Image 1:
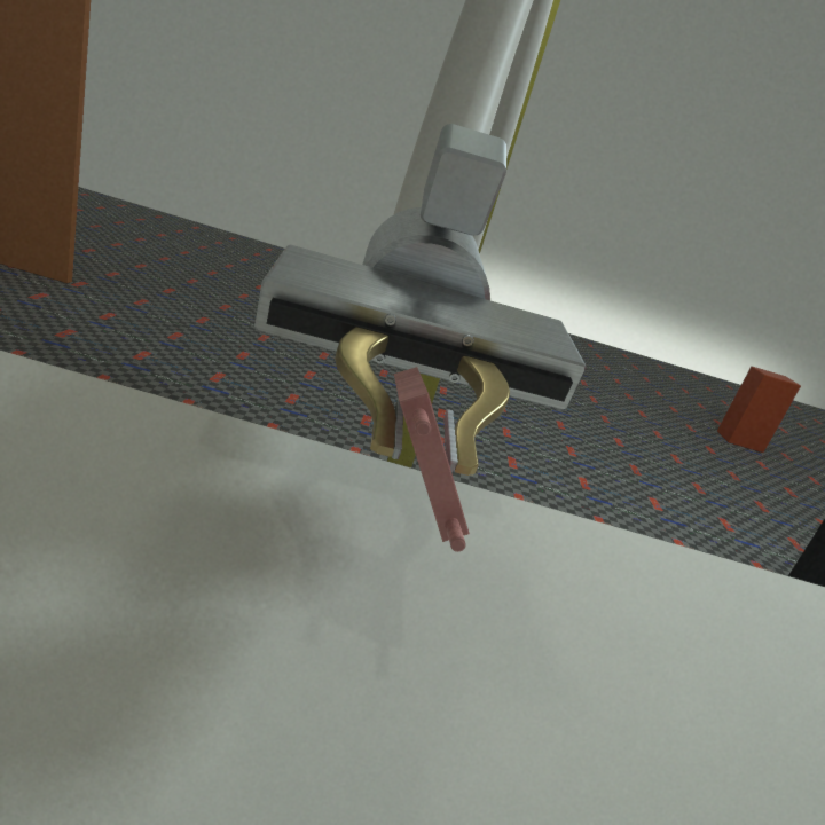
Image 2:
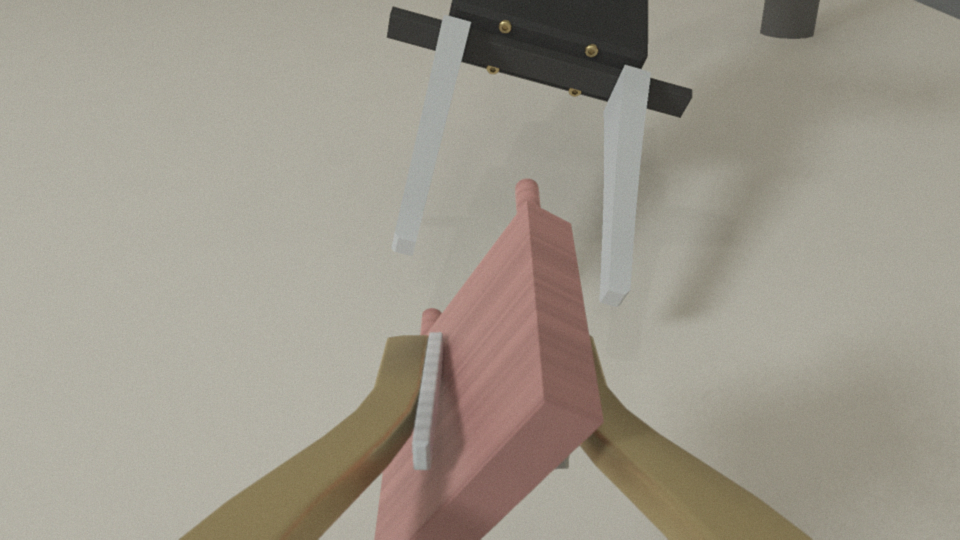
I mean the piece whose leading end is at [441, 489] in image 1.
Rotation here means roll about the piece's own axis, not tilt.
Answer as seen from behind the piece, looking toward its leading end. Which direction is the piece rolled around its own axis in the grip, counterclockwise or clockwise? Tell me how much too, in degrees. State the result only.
Clockwise, 32 degrees
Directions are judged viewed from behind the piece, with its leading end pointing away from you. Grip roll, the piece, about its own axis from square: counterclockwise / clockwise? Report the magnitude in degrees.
Clockwise, 32 degrees
